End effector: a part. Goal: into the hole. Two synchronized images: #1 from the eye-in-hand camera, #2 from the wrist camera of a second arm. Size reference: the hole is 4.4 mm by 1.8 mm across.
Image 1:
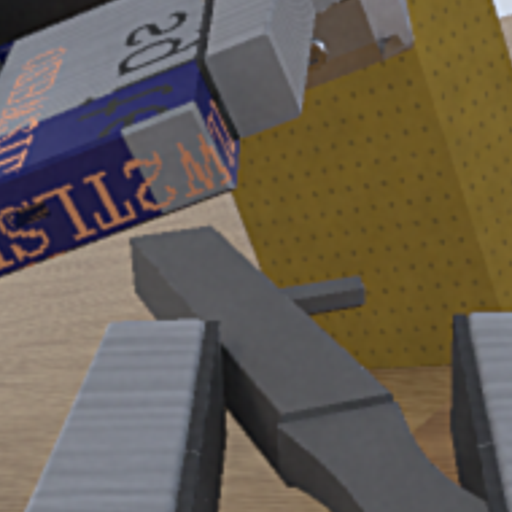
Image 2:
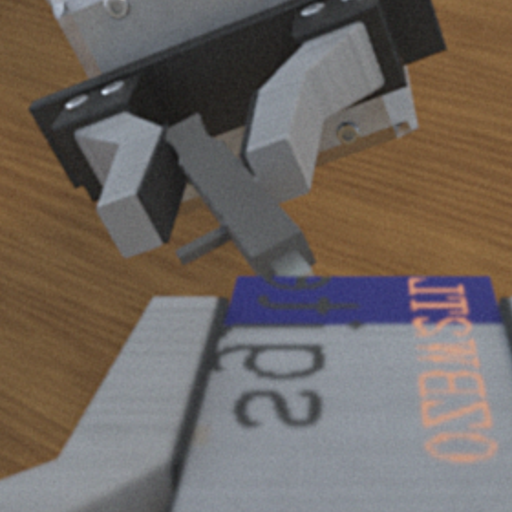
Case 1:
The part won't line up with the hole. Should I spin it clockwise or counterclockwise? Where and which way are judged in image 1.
Spin it 21° counterclockwise.
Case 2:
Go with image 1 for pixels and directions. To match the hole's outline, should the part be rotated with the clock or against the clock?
against
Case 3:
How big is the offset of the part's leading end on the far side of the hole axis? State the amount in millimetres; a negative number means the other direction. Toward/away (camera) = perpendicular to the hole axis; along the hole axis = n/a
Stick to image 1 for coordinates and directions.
-7.9
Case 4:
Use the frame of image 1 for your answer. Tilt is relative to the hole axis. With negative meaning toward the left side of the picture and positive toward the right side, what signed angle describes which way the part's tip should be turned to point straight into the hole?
+16°
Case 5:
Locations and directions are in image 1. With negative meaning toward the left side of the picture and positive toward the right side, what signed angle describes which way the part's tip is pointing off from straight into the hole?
-16°
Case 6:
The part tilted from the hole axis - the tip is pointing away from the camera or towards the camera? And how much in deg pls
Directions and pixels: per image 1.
away, 16 degrees
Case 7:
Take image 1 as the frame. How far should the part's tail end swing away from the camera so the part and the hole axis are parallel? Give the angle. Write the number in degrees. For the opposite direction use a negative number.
+16
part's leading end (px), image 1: (155, 239)
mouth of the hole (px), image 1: (28, 215)
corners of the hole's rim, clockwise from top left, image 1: (4, 215), (43, 200), (51, 215), (13, 230)
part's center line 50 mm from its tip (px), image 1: (353, 455)
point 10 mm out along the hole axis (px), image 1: (11, 261)
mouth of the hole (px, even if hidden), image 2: (420, 310)
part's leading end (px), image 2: (300, 281)
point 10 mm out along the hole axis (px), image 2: (416, 275)
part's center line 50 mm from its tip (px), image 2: (203, 159)
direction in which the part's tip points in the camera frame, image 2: [0.39, 0.49, -0.78]
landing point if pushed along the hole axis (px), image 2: (294, 325)
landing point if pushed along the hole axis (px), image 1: (165, 182)
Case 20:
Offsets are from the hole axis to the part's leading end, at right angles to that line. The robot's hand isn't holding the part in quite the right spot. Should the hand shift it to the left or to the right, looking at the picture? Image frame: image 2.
It should shift it to the right.
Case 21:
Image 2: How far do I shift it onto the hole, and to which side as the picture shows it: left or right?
14.5 mm to the right
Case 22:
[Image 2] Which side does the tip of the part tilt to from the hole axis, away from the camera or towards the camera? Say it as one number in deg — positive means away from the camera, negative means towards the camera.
+1
